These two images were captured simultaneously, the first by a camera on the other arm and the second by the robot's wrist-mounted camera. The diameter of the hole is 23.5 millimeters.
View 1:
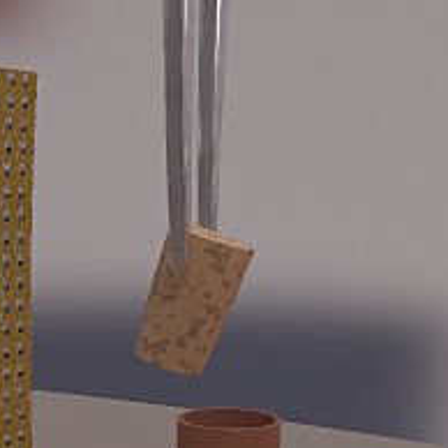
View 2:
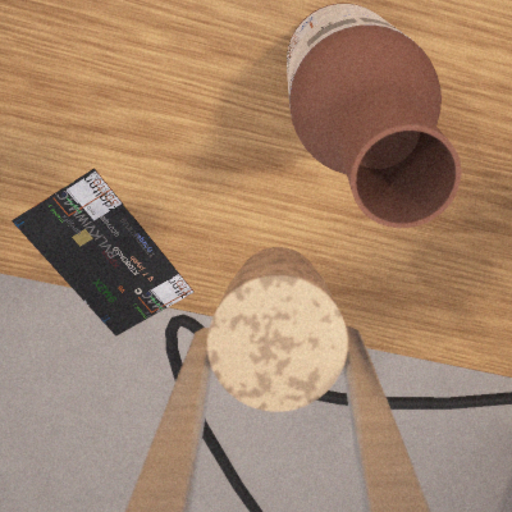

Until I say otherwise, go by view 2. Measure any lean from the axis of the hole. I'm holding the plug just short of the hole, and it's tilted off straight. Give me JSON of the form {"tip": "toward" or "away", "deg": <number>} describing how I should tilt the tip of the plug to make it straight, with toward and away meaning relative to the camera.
{"tip": "toward", "deg": 17}

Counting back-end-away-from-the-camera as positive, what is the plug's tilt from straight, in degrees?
-17 degrees

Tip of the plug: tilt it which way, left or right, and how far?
4° to the right

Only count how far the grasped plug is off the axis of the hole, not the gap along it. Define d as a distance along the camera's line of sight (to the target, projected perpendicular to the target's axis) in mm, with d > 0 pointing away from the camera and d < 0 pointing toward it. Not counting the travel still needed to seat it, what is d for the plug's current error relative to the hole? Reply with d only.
17.0

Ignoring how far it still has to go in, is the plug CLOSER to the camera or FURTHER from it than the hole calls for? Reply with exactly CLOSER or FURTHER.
FURTHER

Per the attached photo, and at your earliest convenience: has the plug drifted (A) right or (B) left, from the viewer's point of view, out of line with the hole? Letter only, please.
B
